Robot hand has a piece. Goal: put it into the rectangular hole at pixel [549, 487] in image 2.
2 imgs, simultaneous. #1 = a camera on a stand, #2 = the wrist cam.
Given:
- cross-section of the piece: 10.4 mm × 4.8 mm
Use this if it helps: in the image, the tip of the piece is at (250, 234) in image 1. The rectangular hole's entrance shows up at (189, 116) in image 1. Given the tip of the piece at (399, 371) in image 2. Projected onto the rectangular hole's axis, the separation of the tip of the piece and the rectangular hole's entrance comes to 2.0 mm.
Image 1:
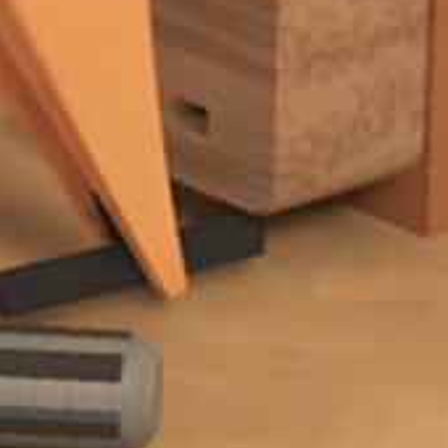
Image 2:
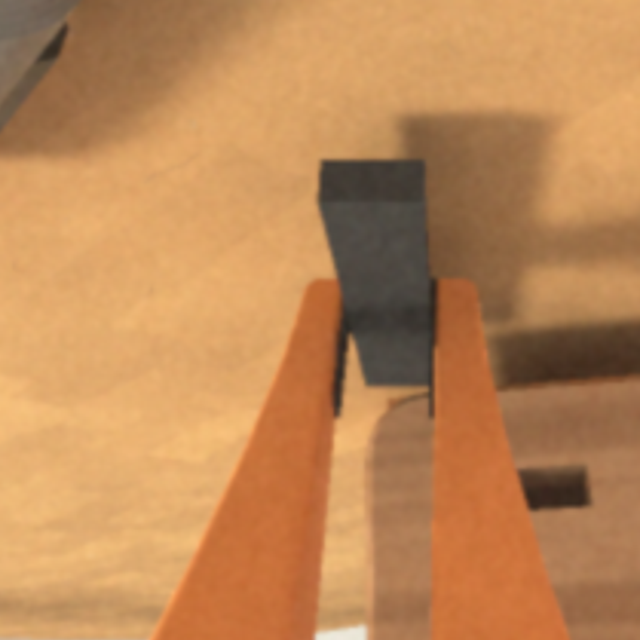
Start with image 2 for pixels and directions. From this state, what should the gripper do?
Tilt the piece's back end 6° to the left, pivoting on its tip. Twist it 3° anticlockwise, as seen from its back end. Move the piece 16.1 mm to the right and 23.3 mm toward the viewer. Then push it straight in.
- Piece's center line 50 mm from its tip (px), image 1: (30, 287)
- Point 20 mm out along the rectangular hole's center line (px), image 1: (110, 137)
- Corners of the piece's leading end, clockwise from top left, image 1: (235, 214), (265, 233), (264, 255), (234, 236)
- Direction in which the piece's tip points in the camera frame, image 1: [0.75, -0.20, 0.64]
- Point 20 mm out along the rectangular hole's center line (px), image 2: (547, 455)
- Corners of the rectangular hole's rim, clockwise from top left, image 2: (507, 469), (587, 463), (592, 506), (510, 512)
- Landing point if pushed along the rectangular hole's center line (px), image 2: (401, 375)
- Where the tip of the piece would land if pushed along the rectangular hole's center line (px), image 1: (257, 232)
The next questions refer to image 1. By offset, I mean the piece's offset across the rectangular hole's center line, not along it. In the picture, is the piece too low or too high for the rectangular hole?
It's too low in the picture.
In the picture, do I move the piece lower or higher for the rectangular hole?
Move it higher in the picture.
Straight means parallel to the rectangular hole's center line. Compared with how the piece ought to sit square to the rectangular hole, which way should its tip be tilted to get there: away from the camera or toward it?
Away from the camera
